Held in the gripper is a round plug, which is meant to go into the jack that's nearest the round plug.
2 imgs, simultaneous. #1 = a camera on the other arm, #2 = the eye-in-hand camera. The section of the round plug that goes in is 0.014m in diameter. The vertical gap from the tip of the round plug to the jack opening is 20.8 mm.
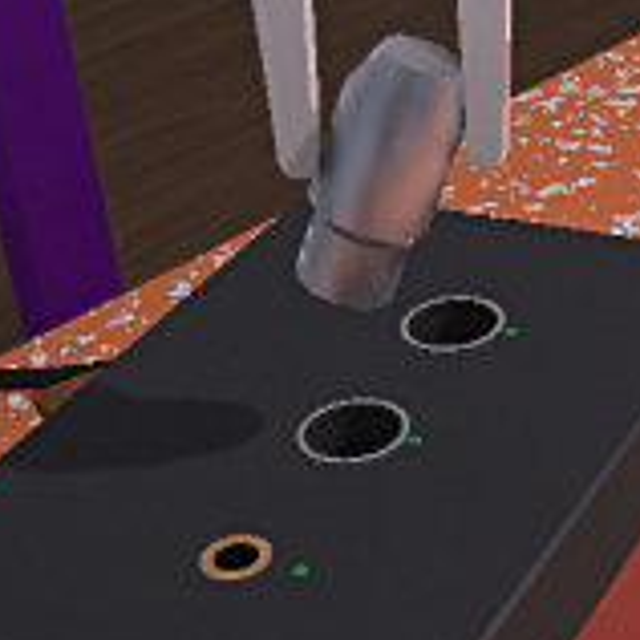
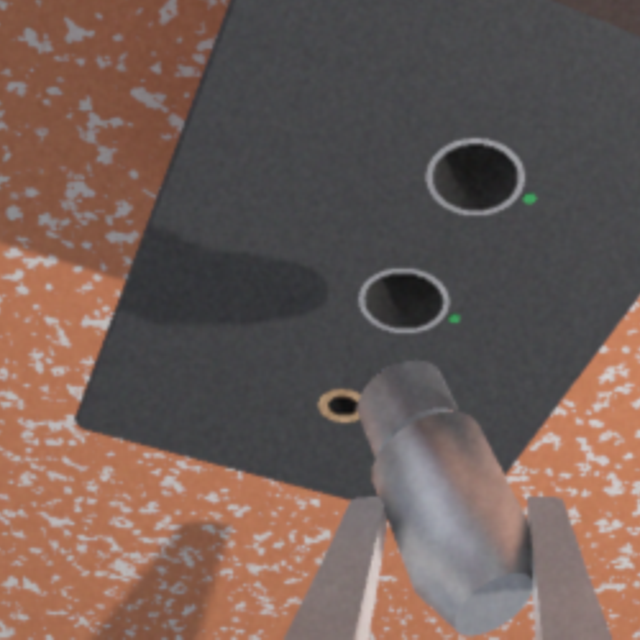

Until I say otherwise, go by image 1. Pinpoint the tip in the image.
(339, 293)
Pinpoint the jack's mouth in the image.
(353, 430)
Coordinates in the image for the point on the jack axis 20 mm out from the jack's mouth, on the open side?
(335, 310)
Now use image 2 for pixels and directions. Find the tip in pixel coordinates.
(396, 384)
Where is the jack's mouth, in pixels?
(404, 301)
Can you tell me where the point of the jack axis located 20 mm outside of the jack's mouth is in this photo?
(394, 394)
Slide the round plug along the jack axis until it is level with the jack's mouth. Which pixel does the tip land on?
(405, 287)
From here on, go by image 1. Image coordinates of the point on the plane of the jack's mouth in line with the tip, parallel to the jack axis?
(358, 417)
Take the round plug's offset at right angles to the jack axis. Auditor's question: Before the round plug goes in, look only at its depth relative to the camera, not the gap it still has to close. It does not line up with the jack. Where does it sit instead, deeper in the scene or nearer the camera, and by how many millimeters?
Deeper in the scene, 3.2 mm
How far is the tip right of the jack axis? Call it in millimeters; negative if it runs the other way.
1.0
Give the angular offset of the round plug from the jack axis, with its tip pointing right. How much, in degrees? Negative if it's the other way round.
-24
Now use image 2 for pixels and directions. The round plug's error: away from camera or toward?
Toward the camera.
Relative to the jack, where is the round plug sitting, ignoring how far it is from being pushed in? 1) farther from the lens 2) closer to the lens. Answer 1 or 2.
2
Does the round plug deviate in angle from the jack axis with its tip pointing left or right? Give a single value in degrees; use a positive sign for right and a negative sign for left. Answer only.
-24
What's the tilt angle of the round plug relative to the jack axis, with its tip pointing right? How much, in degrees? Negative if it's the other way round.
-24
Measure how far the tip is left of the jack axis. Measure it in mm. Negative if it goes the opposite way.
-0.1
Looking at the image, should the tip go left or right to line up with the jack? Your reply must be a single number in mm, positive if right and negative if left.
-0.1
